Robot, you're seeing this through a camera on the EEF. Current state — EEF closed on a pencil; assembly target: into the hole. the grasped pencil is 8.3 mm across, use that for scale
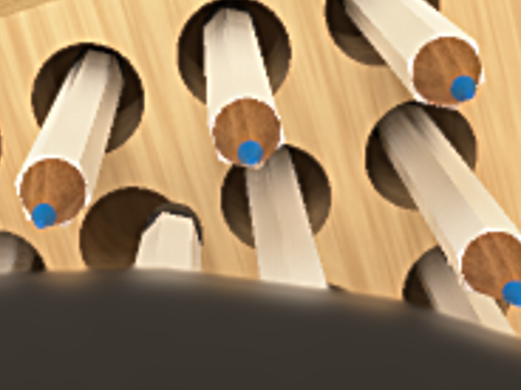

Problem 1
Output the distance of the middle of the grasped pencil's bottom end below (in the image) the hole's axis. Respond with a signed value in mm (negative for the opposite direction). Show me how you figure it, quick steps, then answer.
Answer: Leading end at (173, 230), hole at (134, 241)
Gap along the axis ≈ 1.5 mm
Pushed straight in, it lands at (173, 227)
Its miss has a component of 13.3 px up in the image
Scale that way ≈ 6.7 px/mm
Offset = 13.3 / 6.7 = 2.0 mm
Final answer: -2.0
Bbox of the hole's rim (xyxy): [79, 187, 188, 293]
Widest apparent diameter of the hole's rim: 110 px
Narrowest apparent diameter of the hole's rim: 106 px
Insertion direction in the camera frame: [0.02, -0.34, 0.94]
